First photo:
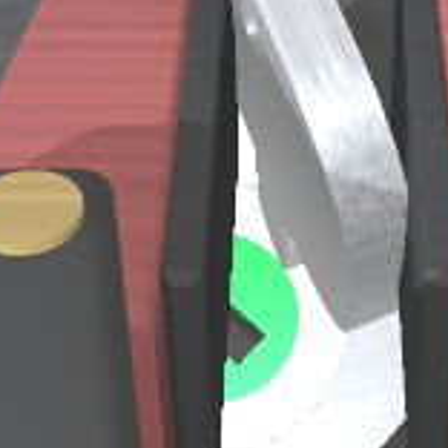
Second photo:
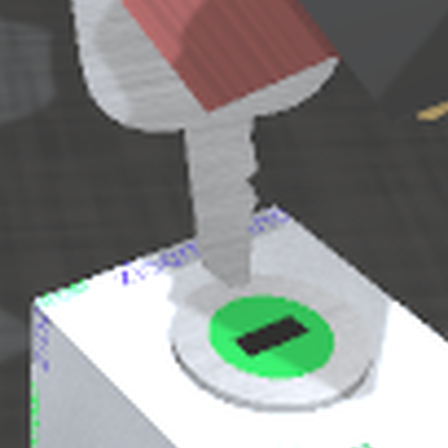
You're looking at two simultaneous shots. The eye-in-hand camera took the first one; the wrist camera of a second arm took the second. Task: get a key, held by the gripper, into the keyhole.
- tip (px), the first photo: (293, 252)
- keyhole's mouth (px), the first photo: (213, 316)
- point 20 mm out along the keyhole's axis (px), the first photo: (200, 286)
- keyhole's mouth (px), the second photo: (271, 336)
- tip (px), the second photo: (237, 278)
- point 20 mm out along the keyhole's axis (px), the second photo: (283, 176)
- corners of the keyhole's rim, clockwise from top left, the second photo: (231, 340), (290, 314), (310, 331), (250, 358)
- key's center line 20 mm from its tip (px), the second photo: (219, 121)
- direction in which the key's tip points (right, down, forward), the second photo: [0.15, 0.92, 0.36]
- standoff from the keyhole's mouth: 2 mm
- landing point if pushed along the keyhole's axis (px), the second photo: (236, 291)
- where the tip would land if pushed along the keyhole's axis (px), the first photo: (293, 255)

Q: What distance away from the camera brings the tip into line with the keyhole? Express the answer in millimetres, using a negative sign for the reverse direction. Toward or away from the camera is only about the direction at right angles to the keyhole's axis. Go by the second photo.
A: -7

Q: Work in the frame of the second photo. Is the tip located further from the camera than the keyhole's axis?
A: yes

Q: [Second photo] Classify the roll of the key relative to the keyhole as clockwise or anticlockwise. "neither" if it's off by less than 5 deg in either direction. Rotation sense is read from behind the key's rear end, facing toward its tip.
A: clockwise

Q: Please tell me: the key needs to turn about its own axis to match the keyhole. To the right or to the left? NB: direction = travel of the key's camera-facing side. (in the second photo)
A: right

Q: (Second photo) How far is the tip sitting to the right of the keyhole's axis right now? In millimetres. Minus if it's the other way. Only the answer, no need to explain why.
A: -4

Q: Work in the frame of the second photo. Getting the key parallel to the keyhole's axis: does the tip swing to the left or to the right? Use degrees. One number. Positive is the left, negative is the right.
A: 8.7

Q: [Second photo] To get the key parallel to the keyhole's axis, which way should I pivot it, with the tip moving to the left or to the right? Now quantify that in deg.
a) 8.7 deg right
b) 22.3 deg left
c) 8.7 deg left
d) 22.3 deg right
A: c

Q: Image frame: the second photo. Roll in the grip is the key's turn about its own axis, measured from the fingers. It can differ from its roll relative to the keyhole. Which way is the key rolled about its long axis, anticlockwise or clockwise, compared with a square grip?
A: anticlockwise
